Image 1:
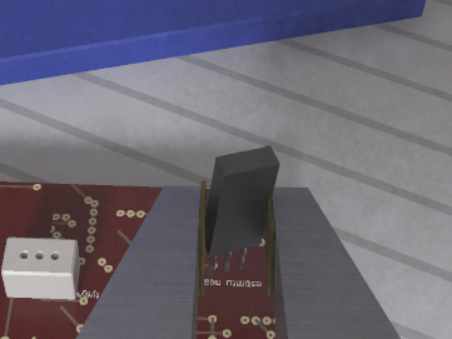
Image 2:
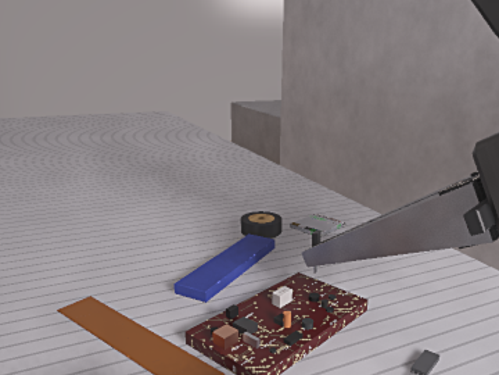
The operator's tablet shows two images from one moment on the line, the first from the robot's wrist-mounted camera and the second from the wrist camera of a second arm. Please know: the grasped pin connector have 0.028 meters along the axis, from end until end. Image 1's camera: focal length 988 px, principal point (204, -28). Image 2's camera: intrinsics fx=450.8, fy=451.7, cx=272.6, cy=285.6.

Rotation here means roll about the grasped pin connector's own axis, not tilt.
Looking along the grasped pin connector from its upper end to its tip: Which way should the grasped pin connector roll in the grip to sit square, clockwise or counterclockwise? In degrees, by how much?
20.8° clockwise
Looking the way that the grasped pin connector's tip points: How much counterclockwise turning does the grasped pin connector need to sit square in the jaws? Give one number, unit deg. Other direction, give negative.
-20.8
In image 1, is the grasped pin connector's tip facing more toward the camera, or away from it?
away
